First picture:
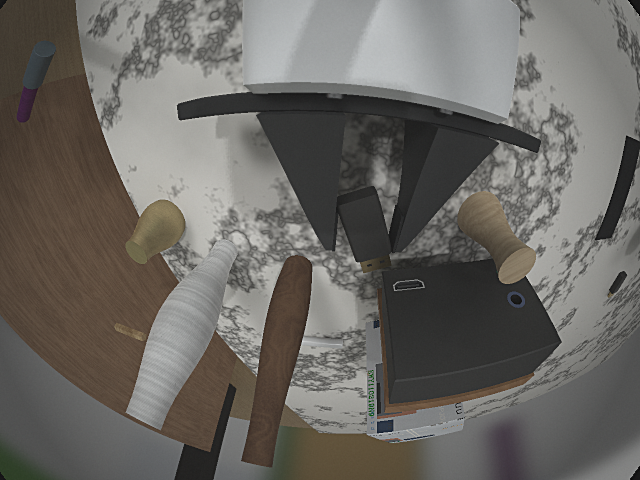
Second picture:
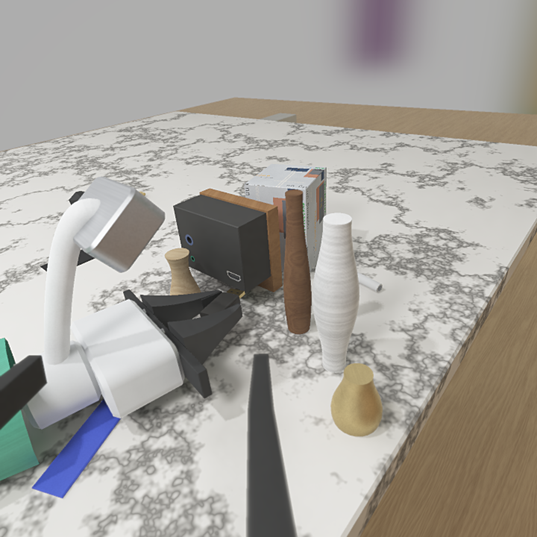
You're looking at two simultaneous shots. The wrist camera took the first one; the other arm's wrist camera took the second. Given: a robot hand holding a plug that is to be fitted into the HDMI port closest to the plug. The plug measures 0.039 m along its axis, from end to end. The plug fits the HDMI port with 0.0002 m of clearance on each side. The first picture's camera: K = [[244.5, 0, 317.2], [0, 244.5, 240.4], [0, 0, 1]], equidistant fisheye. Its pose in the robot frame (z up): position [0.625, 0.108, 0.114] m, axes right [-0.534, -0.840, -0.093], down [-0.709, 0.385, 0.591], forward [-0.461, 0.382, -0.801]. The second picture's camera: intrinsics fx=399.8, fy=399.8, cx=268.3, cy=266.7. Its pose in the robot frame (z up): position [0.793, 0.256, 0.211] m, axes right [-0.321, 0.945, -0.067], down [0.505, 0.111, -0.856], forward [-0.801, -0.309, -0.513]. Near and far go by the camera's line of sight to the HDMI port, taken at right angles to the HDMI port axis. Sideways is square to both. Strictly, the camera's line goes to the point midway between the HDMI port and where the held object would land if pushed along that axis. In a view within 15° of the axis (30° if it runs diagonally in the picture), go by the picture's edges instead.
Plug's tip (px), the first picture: (376, 266)
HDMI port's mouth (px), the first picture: (408, 284)
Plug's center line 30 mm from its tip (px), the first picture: (361, 214)
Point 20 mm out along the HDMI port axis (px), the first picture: (411, 254)
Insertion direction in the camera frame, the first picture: [0.18, 0.80, 0.57]
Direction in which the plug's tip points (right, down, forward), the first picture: [0.35, 0.78, 0.52]
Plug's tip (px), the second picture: (238, 291)
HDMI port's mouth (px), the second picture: (233, 276)
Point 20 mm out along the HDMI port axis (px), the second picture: (216, 287)
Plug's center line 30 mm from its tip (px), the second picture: (216, 312)
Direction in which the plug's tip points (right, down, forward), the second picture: [0.51, -0.48, 0.72]
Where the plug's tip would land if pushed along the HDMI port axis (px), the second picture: (247, 285)
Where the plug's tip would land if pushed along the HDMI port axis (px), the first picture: (377, 283)
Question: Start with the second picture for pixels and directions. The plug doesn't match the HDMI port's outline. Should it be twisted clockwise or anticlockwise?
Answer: clockwise
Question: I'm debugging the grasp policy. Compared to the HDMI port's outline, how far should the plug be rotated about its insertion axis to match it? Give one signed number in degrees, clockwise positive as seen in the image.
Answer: 5°
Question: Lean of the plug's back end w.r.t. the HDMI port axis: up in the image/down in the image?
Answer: Down
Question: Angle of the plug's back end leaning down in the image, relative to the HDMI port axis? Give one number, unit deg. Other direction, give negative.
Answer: 7
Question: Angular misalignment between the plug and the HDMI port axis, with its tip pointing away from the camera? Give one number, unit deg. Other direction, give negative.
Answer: 7
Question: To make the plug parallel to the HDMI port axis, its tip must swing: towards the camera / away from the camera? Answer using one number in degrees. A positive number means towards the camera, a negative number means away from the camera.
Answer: 7
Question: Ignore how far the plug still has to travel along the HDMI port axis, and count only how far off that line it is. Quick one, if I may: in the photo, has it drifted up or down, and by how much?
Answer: Down, 13 mm
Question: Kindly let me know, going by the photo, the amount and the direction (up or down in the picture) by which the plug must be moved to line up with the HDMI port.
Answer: Up, 13 mm
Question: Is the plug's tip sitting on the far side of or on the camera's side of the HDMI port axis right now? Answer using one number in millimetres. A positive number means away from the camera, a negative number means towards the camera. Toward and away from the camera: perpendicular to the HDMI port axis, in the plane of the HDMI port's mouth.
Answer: -10
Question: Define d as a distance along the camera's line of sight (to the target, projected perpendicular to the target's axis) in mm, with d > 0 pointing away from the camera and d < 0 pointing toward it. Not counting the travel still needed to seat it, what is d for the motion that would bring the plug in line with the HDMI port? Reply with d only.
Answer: 10
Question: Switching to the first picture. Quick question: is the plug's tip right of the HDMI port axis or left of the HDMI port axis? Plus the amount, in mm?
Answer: Left, 16 mm
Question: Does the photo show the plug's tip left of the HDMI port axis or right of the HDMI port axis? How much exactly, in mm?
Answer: Left, 16 mm
